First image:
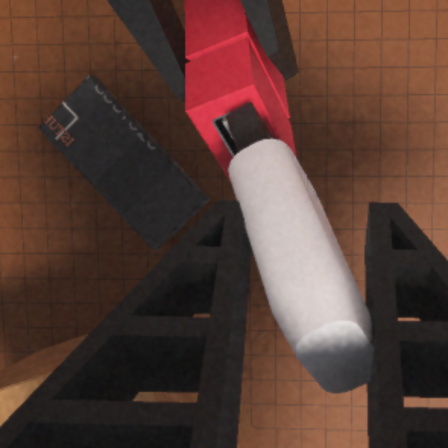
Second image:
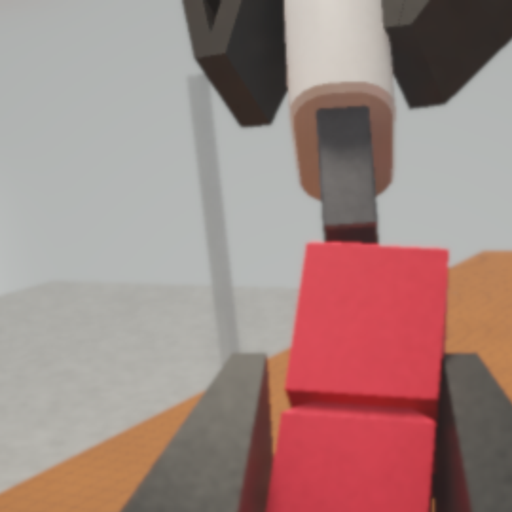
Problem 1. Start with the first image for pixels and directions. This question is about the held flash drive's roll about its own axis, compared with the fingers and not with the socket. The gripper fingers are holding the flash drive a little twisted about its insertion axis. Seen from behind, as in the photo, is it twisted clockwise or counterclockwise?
Counterclockwise
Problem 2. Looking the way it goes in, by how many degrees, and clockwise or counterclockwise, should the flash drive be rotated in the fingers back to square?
It should be rotated 23.7° clockwise back to square.
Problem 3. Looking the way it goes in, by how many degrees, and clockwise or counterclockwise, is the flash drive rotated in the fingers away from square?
It's rotated 23.7° counterclockwise away from square.
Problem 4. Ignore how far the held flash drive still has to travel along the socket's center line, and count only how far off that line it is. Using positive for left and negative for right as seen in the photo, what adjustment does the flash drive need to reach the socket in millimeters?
+1.8 mm
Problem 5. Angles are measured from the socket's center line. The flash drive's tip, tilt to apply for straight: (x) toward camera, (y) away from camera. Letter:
x
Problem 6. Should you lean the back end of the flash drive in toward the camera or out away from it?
away
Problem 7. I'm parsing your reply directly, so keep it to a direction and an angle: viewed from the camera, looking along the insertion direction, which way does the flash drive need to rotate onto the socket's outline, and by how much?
clockwise 2.6°
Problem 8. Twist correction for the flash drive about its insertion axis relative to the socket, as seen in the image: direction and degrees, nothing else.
clockwise 2.6°
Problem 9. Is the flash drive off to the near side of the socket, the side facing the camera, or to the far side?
near
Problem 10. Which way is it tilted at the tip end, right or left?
left
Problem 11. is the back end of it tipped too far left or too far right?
right
